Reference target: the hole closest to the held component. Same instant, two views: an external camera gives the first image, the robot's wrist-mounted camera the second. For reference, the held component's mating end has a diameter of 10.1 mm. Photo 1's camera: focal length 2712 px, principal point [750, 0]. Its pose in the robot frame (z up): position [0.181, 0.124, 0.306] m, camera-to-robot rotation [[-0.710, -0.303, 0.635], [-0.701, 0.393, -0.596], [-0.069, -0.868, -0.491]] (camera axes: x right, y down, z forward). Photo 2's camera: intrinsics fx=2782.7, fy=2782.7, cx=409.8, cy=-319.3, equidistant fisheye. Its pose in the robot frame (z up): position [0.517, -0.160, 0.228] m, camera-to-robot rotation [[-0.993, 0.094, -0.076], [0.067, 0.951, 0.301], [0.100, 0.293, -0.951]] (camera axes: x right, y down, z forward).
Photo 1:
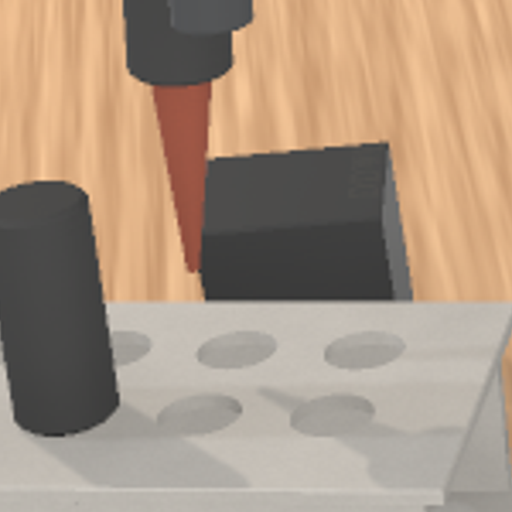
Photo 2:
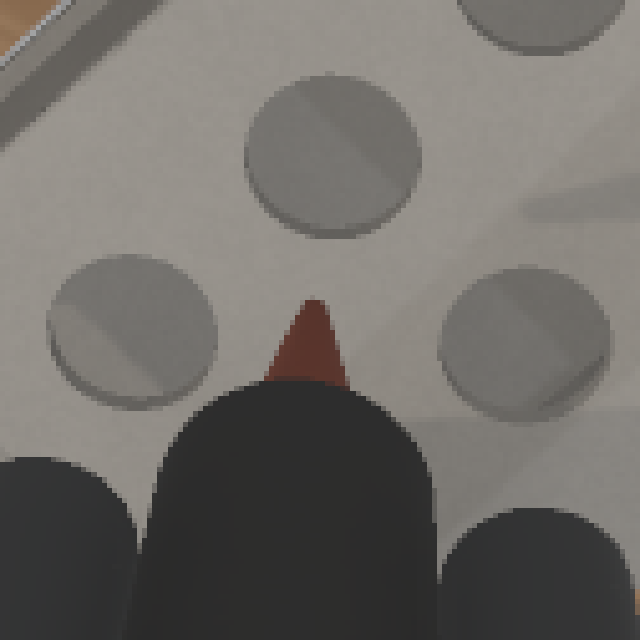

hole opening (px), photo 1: [237, 349]
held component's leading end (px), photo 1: [193, 269]
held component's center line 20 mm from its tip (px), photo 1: [186, 155]
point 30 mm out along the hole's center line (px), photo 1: [215, 185]
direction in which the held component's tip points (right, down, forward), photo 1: [-0.01, 0.95, 0.31]
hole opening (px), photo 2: [332, 158]
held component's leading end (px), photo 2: [313, 311]
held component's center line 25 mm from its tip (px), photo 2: [300, 442]
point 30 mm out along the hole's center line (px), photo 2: [317, 316]
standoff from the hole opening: 16.5 mm
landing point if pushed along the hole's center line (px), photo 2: [322, 225]
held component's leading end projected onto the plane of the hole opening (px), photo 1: [205, 359]
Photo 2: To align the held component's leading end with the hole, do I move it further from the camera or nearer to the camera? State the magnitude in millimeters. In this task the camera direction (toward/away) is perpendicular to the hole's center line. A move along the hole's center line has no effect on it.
5.6 mm nearer
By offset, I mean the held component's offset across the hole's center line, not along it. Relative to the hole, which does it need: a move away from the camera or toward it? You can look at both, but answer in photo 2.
toward
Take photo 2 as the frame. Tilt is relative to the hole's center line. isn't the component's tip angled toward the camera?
no
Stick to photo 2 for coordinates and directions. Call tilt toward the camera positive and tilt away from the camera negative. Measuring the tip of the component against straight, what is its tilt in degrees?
-4°
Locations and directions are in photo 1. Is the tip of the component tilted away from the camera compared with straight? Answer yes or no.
no
